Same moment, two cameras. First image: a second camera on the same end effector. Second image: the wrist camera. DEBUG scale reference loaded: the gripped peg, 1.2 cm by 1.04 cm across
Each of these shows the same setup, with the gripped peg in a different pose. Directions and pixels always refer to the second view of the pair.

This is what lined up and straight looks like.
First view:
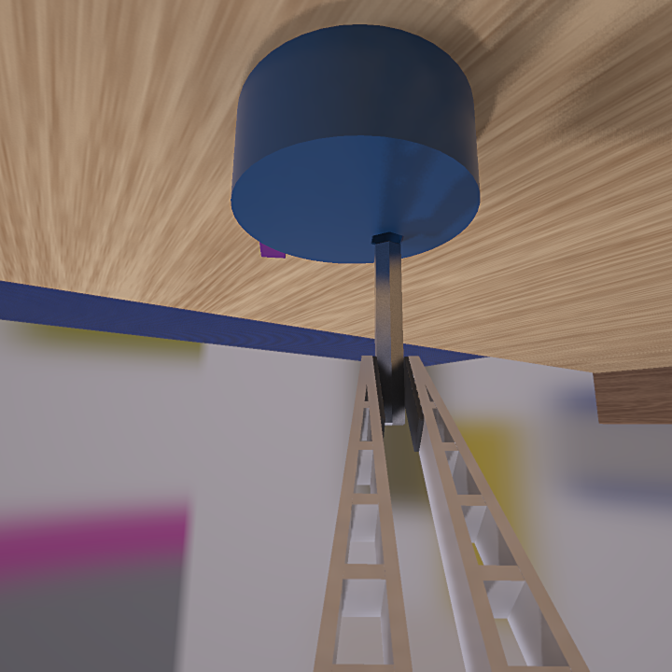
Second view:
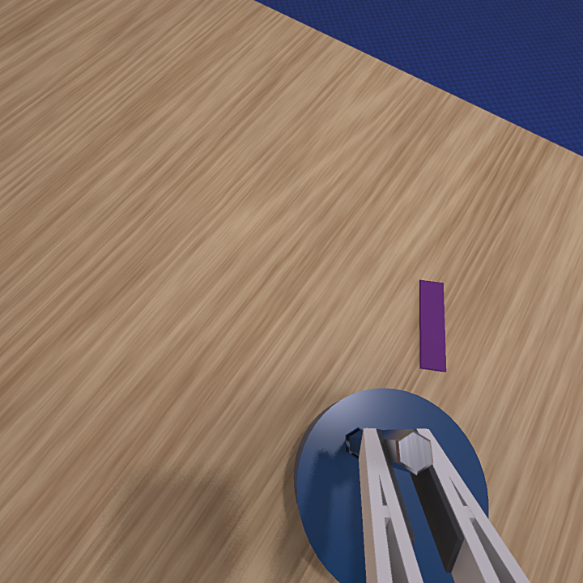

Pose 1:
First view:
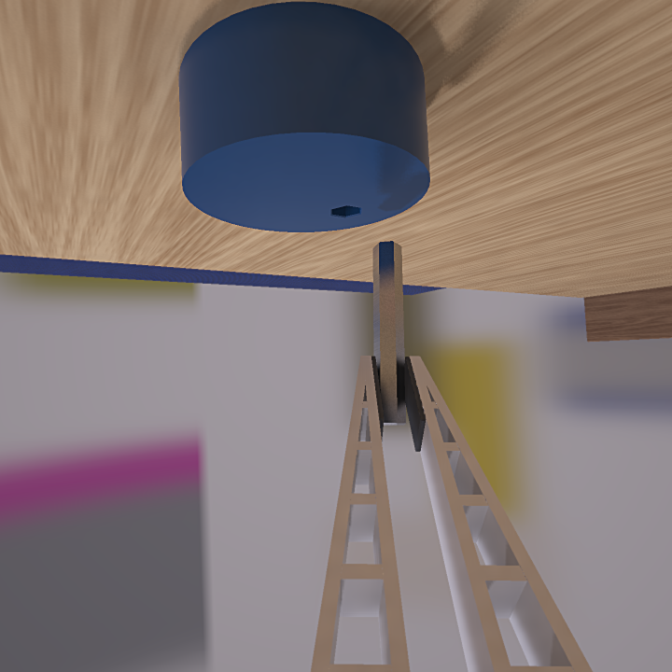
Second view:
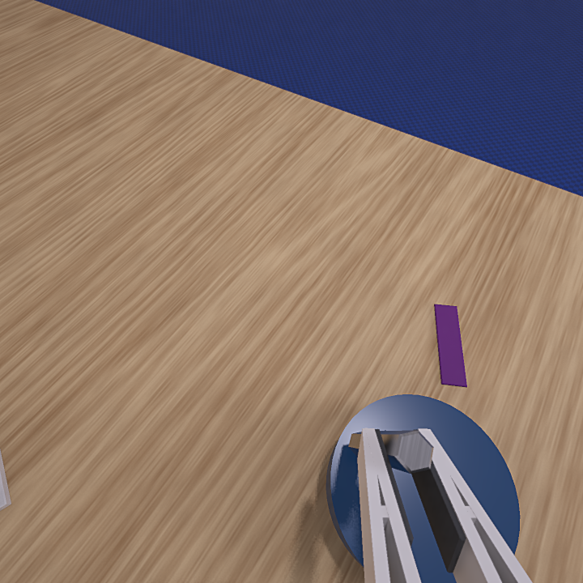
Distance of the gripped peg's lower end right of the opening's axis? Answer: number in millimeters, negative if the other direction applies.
-16
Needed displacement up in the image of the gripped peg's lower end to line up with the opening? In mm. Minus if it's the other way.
1
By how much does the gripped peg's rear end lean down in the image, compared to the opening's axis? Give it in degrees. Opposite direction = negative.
10
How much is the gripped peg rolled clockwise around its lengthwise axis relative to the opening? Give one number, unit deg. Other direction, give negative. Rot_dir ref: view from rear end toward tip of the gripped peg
18
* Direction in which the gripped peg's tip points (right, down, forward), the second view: [-0.04, 0.37, 0.93]
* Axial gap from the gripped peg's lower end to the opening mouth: 16 mm

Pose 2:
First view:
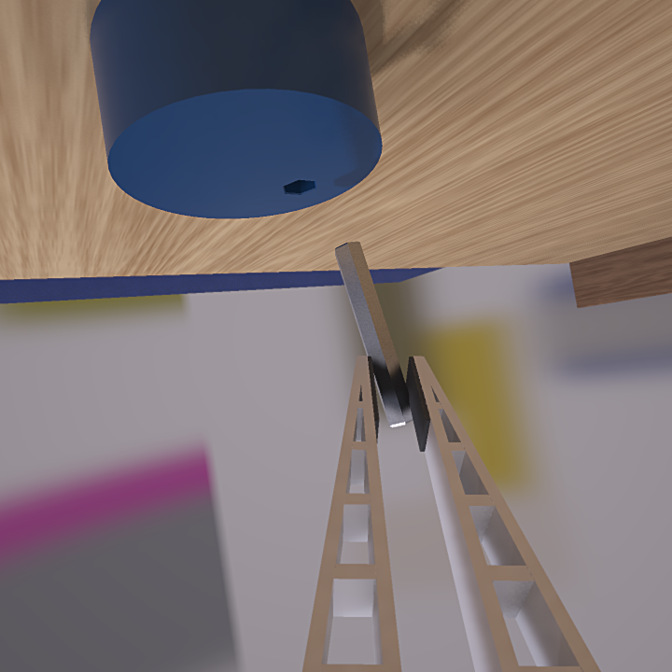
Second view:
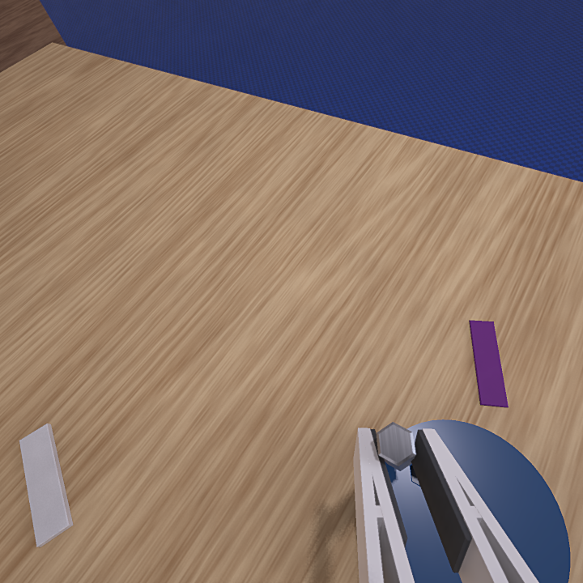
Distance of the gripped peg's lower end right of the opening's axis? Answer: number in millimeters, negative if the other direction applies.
-15
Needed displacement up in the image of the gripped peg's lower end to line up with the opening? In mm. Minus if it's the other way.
-5
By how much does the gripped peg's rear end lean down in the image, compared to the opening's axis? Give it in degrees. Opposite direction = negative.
4
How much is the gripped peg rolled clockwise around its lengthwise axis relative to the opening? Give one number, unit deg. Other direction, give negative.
0
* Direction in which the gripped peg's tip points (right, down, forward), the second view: [0.27, 0.45, 0.85]
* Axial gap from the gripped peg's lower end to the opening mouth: 25 mm

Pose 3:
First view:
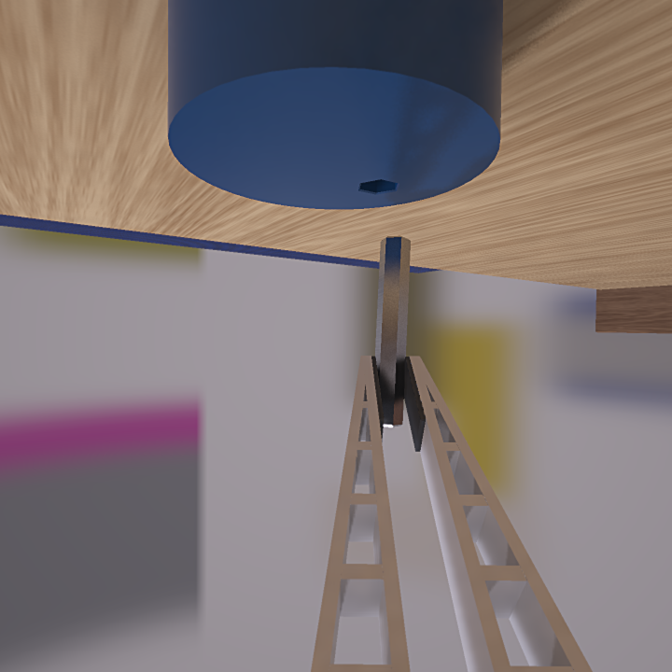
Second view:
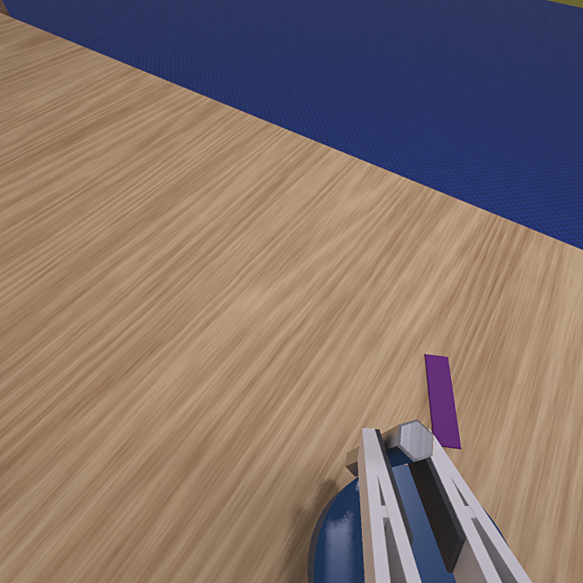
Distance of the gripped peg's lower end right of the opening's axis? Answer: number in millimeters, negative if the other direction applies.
-9
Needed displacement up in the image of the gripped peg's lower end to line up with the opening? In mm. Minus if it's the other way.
-25
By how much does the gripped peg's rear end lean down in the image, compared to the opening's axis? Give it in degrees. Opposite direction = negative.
5
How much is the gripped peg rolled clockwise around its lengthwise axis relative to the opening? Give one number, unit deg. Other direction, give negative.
14
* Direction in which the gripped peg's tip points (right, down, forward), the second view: [-0.08, 0.51, 0.86]
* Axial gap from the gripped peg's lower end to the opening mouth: 12 mm
